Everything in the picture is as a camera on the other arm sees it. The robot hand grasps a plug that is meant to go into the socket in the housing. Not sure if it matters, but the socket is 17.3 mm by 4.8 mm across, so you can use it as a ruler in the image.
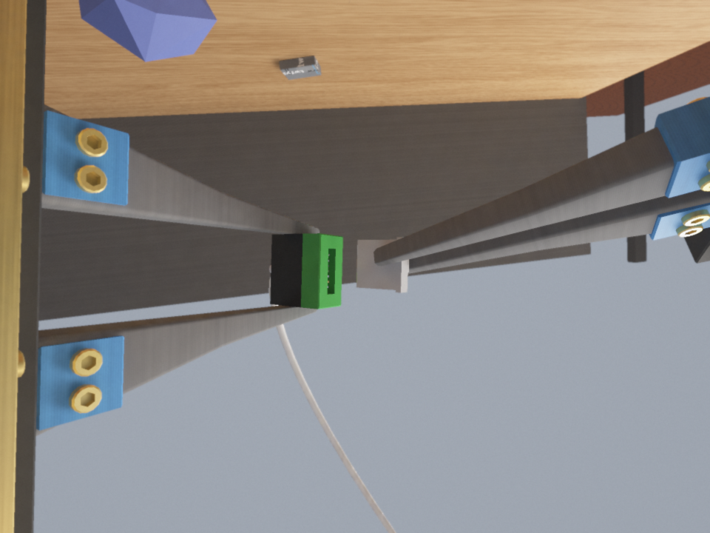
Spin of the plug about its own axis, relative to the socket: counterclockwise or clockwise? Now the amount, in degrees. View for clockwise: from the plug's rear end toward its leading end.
0°
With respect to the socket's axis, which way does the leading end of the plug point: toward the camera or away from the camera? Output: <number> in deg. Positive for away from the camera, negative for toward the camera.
1
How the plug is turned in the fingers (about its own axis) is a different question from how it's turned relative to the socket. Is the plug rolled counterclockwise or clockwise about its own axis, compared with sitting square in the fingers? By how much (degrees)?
Counterclockwise, 18°
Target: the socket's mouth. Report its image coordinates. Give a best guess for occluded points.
(331, 271)
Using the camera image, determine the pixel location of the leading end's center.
(359, 263)
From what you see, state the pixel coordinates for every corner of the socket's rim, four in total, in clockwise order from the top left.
(328, 248), (335, 248), (334, 293), (327, 294)
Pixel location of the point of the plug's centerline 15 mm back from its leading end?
(396, 264)
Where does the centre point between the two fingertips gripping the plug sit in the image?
(382, 263)
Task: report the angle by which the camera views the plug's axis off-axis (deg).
58°
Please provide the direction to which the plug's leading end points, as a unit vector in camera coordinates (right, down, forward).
[-0.85, -0.02, 0.53]
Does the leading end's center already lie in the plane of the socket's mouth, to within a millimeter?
No
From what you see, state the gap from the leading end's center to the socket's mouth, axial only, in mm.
12 mm
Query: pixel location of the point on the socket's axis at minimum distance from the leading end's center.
(358, 272)
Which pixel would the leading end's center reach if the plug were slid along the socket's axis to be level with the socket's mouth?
(332, 263)
